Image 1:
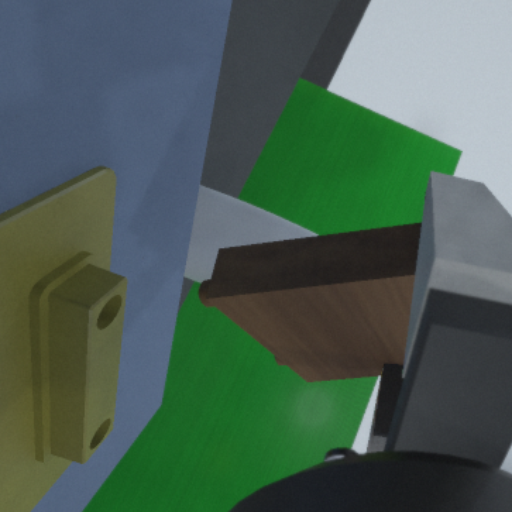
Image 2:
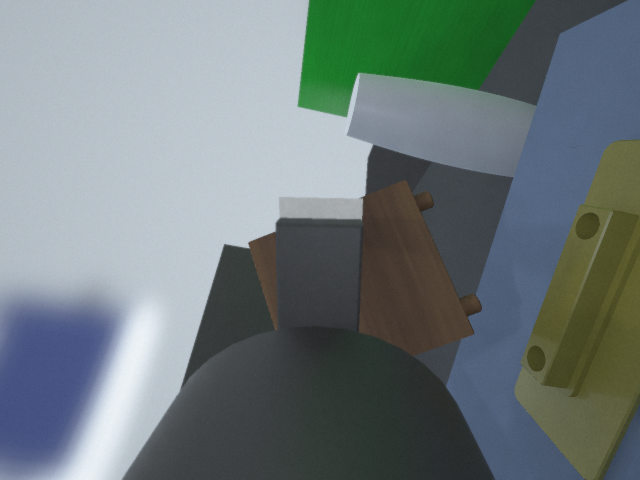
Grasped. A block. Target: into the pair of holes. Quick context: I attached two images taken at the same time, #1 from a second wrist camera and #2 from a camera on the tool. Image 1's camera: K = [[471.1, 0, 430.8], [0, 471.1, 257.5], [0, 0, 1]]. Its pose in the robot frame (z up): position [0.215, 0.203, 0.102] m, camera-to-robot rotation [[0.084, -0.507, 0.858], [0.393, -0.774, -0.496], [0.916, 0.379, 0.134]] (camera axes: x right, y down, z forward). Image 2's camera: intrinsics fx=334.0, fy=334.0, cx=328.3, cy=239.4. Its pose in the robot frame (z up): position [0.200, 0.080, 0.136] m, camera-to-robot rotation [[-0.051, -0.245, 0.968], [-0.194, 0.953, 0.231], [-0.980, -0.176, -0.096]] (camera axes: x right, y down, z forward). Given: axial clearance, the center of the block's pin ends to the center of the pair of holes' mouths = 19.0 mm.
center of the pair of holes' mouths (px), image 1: (104, 378)
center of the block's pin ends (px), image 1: (246, 328)
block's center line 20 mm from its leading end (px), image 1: (314, 320)
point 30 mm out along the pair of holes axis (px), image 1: (239, 424)
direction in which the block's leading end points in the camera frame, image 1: [-0.98, 0.12, 0.13]
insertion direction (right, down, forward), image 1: [-0.92, -0.38, -0.13]
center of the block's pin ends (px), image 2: (453, 248)
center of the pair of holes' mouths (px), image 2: (560, 295)
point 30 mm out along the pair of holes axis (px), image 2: (459, 277)
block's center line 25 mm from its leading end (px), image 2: (388, 273)
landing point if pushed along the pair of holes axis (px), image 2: (502, 257)
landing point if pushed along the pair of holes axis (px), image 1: (179, 303)
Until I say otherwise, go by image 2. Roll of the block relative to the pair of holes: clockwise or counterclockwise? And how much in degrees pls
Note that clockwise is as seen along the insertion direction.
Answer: 26° counterclockwise
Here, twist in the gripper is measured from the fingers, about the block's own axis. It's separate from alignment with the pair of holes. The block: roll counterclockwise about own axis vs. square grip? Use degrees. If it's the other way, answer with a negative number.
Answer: 26
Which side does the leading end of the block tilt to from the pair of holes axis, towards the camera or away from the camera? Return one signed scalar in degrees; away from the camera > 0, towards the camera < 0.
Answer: -10
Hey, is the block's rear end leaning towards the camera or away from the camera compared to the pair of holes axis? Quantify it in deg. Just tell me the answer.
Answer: 10° away
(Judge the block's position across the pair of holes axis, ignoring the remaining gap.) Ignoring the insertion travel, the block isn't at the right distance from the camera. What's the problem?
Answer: It's too far from the camera.
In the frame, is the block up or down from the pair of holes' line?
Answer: It's up from the line in the frame.
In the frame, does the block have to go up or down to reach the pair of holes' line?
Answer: It has to go down in the frame.
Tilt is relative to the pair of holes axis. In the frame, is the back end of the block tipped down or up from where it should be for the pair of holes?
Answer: down
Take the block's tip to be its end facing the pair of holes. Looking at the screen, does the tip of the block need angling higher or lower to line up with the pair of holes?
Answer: Lower
